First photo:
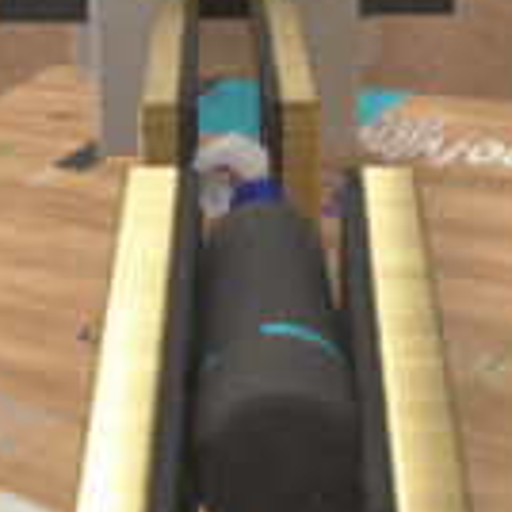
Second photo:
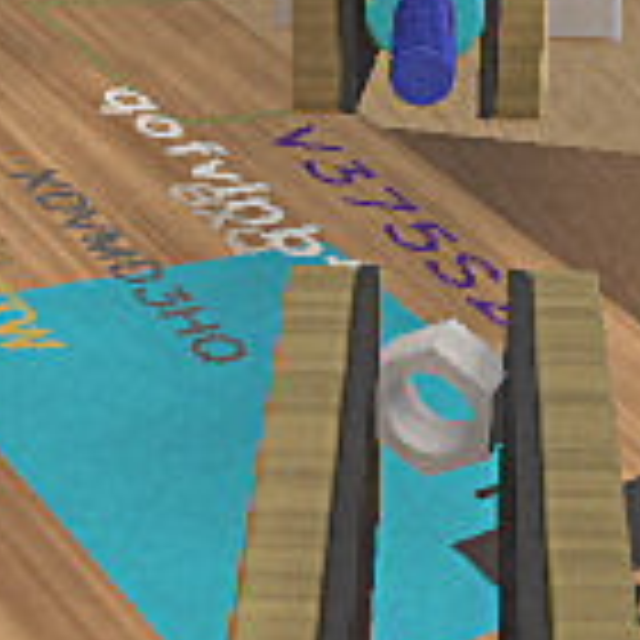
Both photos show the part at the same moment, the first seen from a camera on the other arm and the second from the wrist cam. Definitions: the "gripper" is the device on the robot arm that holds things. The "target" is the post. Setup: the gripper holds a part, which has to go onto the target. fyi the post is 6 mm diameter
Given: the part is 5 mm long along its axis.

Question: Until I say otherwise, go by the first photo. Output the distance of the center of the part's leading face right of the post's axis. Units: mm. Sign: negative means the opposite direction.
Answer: -3.6
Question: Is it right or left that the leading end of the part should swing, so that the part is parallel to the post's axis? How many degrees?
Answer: Right, 20 degrees
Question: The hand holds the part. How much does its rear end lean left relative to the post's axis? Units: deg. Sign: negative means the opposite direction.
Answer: -20
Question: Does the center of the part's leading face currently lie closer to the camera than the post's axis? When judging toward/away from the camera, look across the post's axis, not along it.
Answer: No
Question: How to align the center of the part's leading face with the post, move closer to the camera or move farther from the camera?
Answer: Closer
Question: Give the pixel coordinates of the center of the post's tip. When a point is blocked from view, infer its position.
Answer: (257, 203)
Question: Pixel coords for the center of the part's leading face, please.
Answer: (224, 188)
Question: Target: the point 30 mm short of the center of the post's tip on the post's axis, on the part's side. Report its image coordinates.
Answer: (250, 116)
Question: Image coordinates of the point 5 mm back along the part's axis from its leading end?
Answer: (237, 171)
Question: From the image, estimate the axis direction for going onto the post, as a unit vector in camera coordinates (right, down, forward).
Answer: [0.05, 0.28, -0.96]
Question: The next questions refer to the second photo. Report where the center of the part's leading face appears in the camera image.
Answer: (452, 381)
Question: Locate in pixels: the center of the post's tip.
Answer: (421, 78)
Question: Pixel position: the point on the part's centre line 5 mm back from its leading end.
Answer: (428, 412)
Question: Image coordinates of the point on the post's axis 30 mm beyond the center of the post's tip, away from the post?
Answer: (411, 258)
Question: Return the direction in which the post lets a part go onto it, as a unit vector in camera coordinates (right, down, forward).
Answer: [0.00, -0.50, 0.87]
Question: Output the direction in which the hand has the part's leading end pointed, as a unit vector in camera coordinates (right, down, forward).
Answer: [0.33, -0.36, 0.87]
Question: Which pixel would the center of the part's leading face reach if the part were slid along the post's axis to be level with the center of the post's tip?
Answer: (455, 175)
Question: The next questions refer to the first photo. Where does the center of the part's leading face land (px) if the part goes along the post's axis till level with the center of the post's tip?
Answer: (227, 293)
